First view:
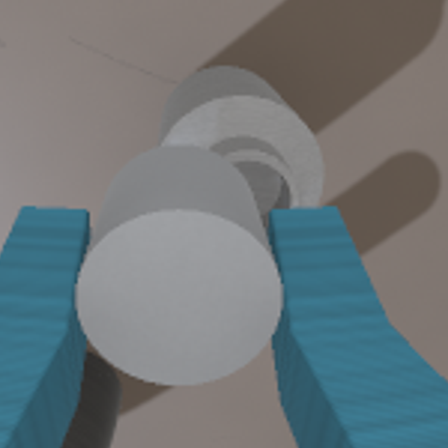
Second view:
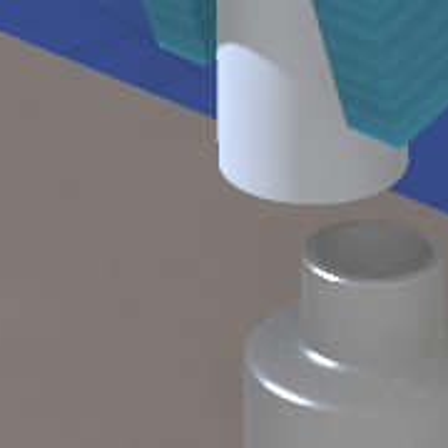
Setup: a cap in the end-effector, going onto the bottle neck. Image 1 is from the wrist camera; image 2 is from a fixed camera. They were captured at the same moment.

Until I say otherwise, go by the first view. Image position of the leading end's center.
(179, 216)
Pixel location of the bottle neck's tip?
(247, 202)
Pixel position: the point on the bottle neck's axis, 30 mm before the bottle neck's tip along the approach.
(268, 271)
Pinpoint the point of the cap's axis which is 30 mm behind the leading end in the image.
(179, 302)
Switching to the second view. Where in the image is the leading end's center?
(313, 163)
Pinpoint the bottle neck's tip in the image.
(373, 250)
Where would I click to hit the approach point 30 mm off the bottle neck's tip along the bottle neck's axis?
(380, 32)
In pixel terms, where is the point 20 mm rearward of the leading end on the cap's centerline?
(313, 18)
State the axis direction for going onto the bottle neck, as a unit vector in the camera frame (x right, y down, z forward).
[-0.02, 0.83, 0.55]
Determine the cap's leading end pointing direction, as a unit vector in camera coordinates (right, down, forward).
[0.00, 0.82, 0.57]
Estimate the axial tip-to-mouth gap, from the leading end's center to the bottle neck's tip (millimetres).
8.2 mm
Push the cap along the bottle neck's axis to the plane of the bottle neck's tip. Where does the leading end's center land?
(311, 220)
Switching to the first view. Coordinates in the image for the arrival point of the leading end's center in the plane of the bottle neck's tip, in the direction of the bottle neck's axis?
(179, 201)
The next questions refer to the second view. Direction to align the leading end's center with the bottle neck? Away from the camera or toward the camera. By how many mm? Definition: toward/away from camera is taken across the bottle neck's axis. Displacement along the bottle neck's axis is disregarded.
toward, 8.2 mm
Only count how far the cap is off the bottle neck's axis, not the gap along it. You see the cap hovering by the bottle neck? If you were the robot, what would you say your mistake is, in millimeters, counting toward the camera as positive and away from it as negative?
-8.2 mm
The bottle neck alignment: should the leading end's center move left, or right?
right
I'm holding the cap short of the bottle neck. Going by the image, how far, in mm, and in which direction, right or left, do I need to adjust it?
8.1 mm, right
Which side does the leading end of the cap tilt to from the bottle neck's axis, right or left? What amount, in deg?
right, 1 deg
